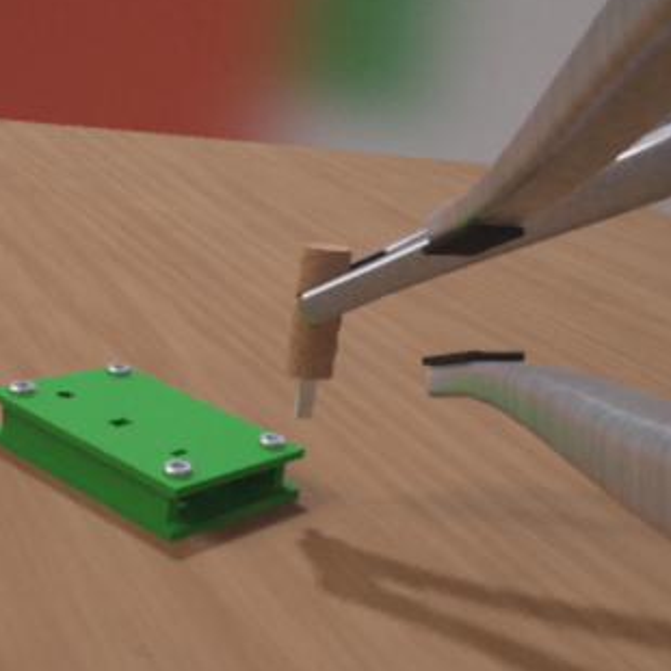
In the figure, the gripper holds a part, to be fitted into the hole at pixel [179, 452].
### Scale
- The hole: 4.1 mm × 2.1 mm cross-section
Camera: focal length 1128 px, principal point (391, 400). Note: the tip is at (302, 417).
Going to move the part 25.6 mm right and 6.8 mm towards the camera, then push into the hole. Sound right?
Not yet. That move goes the wrong way. Twist the part 31 deg counterclockwise, as seen from its top. Shift the part 25.6 mm left and 6.8 mm towards the camera. Then slide it straight in.
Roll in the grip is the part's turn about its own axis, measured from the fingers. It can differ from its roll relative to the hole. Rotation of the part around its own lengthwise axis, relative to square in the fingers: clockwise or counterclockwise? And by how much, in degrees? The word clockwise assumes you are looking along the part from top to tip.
Hard to tell from this view: somewhere between 12 deg counterclockwise and 73 deg counterclockwise. A closer look or another angle would help.
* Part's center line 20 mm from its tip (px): (315, 331)
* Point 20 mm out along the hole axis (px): (189, 365)
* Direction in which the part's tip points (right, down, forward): [-0.16, 0.94, 0.31]
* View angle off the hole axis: 67 deg
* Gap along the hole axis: 9.0 mm
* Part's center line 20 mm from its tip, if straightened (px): (314, 331)
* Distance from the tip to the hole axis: 26.4 mm
